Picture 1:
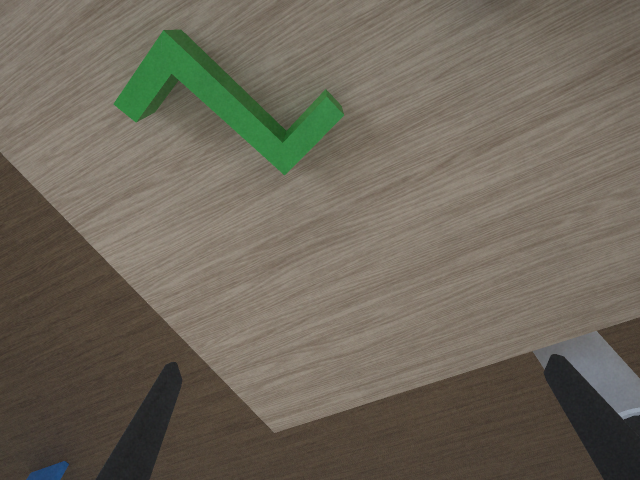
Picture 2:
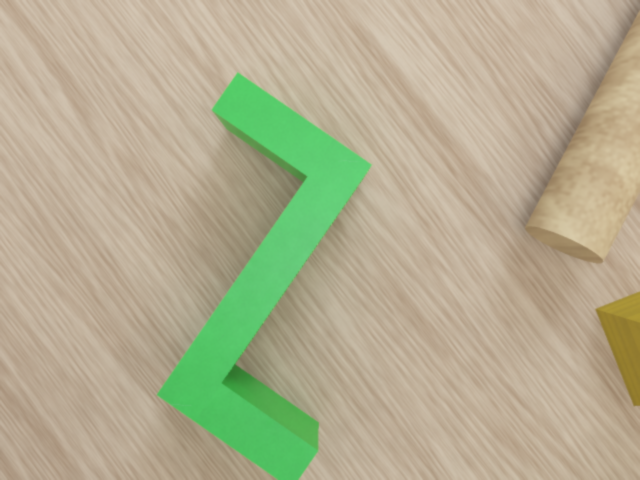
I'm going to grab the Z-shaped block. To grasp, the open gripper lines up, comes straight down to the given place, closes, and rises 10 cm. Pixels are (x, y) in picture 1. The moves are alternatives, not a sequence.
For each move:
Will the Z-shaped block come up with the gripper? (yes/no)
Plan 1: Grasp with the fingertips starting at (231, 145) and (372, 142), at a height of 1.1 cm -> no
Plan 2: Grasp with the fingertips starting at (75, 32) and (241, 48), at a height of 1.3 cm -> no
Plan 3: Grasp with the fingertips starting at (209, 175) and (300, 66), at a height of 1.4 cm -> yes
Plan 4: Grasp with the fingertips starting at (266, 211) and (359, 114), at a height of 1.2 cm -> no
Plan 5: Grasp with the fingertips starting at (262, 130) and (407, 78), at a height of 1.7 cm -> no
